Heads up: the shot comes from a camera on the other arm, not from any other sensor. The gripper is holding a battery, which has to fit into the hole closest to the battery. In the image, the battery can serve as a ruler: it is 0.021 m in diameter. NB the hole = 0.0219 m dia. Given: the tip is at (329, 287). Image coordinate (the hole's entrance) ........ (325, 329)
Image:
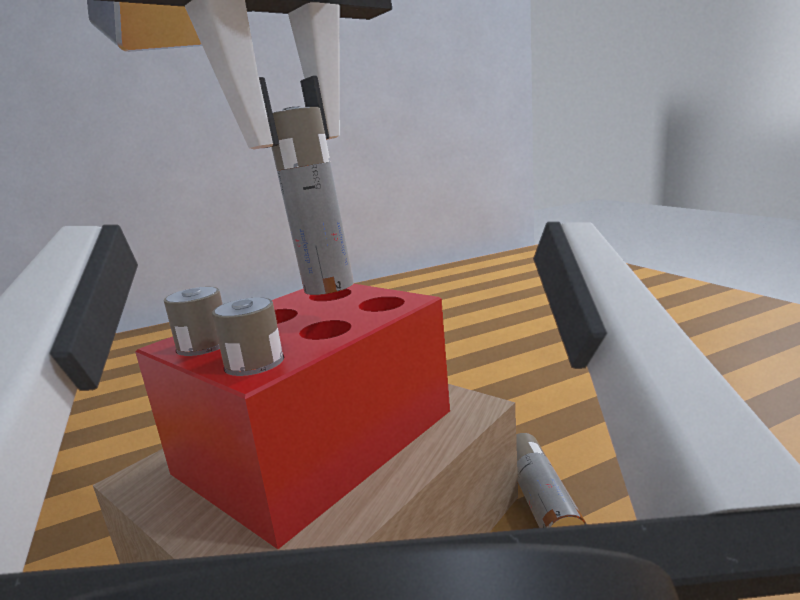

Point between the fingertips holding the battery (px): (296, 143)
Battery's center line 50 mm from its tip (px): (303, 165)
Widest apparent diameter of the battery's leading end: 51 px
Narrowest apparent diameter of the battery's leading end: 12 px
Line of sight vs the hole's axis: 70 degrees
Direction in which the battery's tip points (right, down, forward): [0.16, 0.95, 0.28]
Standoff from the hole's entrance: 16.6 mm
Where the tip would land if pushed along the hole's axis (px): (334, 324)
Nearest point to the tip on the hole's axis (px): (319, 291)
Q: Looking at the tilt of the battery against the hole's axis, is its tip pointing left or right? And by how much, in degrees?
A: Right, 3 degrees
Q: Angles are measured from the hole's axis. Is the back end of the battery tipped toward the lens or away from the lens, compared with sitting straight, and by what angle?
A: Away from the lens, 2°
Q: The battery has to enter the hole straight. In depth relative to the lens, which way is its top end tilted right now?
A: Away from the lens
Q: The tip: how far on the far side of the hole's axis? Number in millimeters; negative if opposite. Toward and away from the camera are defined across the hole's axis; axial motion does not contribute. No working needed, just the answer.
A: +4.0
